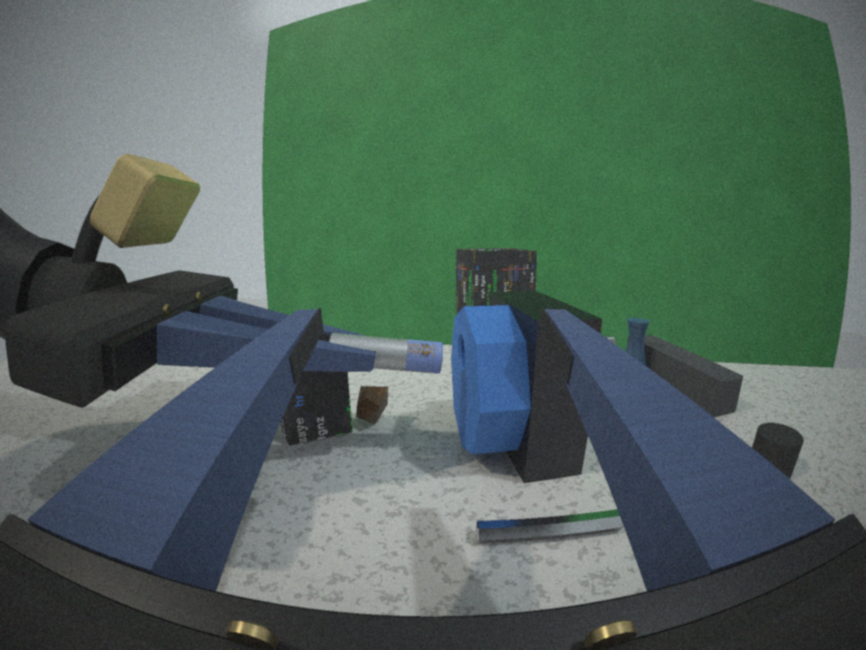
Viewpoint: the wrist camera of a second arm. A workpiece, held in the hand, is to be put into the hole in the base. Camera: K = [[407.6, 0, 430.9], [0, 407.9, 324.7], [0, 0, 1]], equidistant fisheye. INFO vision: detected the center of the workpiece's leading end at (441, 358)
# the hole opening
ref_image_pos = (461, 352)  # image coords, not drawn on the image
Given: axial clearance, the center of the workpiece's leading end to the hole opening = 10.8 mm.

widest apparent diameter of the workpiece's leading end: 31 px
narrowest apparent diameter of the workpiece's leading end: 4 px
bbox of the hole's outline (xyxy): [458, 336, 464, 368]
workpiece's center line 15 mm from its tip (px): (408, 355)
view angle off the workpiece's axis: 83°
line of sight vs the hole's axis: 80°
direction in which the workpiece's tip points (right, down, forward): [0.99, 0.09, 0.09]
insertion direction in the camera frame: [0.99, -0.03, 0.11]
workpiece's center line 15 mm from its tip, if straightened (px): (408, 359)
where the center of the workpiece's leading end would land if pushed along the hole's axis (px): (464, 357)

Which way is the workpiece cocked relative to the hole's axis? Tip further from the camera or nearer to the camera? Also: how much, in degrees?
0°

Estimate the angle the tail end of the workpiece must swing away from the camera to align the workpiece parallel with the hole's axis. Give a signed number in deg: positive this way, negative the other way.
0

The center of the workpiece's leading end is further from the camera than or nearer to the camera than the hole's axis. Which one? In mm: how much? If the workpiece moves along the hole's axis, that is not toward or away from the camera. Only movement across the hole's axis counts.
Hard to tell from this view: probably between 17.0 mm nearer and 6.0 mm nearer. A closer look or another angle would help.

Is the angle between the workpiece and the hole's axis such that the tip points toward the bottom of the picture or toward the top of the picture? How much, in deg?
7° down

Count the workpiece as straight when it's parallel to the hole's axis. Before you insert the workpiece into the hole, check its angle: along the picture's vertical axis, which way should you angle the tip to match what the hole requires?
Up
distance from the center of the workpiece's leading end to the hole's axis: 7.7 mm
